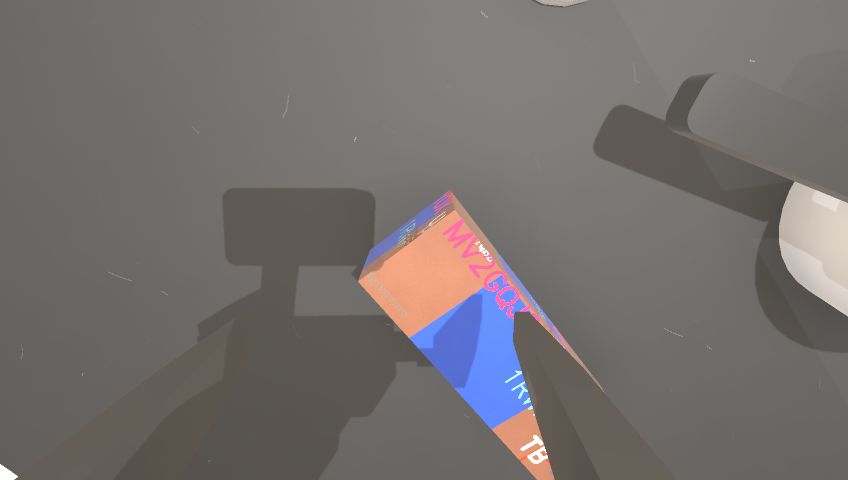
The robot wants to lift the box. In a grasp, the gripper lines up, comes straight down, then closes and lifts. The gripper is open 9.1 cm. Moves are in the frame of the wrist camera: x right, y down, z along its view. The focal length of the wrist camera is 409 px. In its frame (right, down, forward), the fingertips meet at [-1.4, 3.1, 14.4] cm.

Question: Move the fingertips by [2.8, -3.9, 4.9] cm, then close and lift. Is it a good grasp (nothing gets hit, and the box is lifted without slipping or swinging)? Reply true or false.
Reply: false

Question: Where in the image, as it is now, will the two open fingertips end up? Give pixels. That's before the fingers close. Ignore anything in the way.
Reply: [356, 224] and [549, 220]

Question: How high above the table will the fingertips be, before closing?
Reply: 2.8 cm

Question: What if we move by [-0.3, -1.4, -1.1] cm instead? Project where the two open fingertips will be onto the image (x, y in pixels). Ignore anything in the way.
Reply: [230, 293] and [511, 288]

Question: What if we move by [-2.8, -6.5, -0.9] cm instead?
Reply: [157, 140] and [433, 134]

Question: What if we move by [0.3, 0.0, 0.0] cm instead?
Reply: [262, 330] and [521, 326]

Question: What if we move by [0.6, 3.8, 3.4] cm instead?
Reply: [300, 401] and [509, 398]

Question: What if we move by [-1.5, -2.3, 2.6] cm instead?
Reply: [244, 260] and [462, 256]

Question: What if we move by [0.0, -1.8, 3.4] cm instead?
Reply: [287, 271] and [496, 267]

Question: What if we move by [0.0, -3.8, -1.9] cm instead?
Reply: [229, 219] and [527, 213]

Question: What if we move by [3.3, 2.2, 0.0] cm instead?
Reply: [347, 392] and [607, 389]
